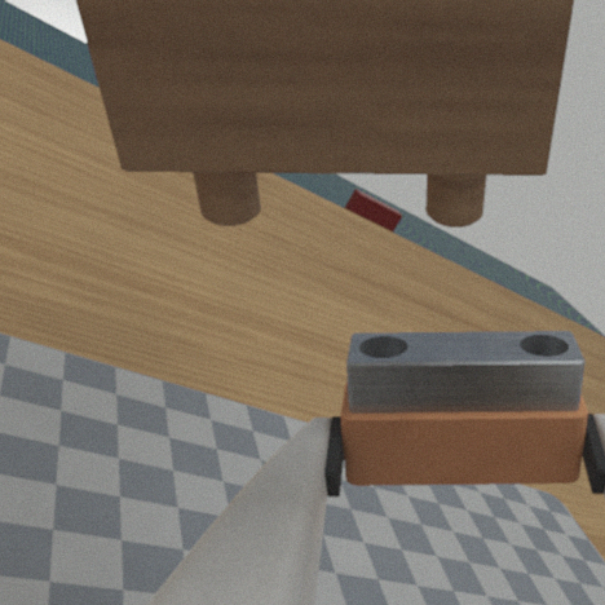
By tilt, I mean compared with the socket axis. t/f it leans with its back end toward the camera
true
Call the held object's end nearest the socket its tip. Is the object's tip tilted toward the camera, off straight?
No.
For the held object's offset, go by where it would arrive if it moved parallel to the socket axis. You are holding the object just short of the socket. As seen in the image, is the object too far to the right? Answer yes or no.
No
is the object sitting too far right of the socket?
no
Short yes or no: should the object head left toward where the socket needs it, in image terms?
No
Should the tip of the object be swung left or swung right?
It should be swung right.
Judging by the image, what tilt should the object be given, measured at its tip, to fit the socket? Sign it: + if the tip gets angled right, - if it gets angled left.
2°
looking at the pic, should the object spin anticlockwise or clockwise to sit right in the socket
clockwise
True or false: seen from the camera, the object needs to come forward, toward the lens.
False
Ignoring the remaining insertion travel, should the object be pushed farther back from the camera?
Yes.
